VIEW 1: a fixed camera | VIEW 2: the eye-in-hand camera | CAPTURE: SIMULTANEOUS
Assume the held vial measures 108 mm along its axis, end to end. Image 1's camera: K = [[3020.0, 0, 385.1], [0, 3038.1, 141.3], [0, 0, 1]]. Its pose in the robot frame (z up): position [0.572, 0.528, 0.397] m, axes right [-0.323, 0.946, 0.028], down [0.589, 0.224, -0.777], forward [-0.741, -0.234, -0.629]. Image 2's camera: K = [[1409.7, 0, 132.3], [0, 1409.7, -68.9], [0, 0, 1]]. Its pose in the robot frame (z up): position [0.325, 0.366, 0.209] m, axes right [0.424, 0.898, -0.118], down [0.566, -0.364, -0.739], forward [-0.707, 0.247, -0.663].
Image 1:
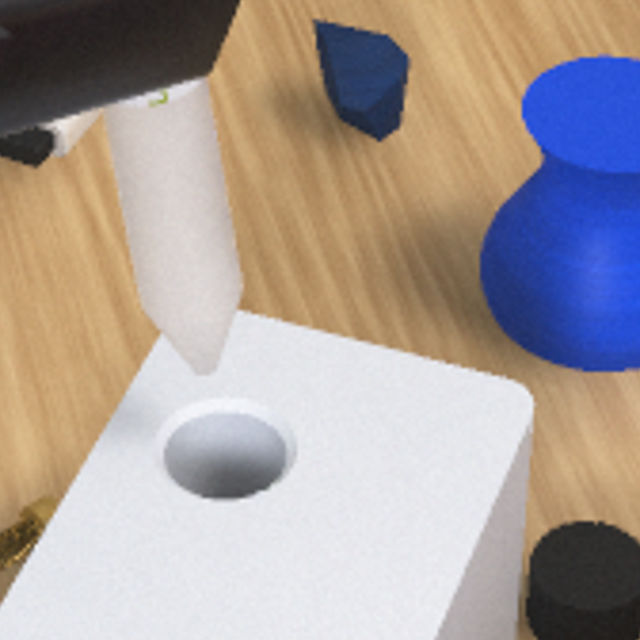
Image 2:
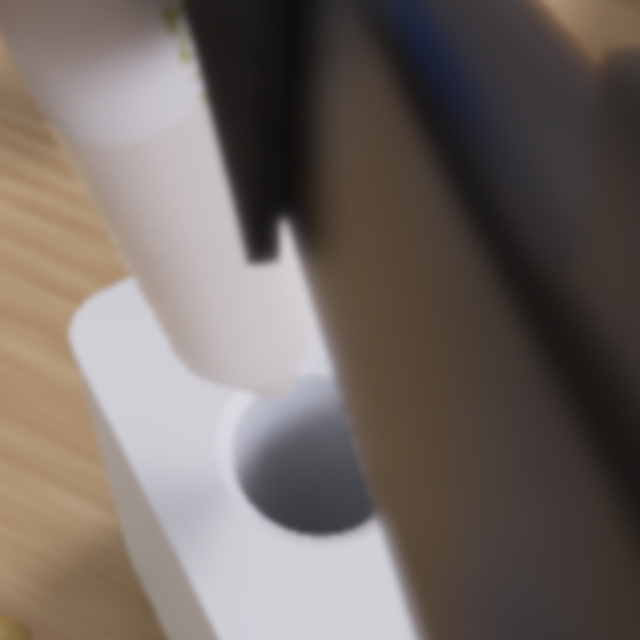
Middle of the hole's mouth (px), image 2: [315, 445]
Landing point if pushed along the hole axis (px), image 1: [206, 436]
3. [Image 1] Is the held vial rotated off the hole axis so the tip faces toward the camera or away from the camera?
Toward
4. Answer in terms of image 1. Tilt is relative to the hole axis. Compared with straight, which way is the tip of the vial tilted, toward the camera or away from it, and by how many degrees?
Toward the camera, 7°
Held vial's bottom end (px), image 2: [274, 381]
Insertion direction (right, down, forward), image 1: [-0.03, 0.78, 0.63]
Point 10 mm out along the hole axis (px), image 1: [225, 402]
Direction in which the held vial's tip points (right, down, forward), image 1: [0.12, 0.83, 0.54]
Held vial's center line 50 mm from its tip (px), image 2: [140, 91]
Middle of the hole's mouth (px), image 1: [225, 448]
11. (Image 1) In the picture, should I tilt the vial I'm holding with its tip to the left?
Yes
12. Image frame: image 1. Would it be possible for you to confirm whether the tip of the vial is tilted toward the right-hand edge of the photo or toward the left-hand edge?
It is tilted toward the right-hand edge.
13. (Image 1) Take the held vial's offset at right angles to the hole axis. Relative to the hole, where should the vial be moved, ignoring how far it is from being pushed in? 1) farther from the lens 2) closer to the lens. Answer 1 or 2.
2
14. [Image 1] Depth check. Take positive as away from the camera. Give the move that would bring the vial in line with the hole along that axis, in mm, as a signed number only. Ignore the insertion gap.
-2.5
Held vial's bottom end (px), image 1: [205, 367]
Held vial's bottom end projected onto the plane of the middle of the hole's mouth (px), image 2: [281, 451]
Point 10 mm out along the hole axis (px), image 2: [312, 399]
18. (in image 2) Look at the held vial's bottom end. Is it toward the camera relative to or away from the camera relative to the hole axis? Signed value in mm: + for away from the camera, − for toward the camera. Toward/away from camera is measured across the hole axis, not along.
-0.5
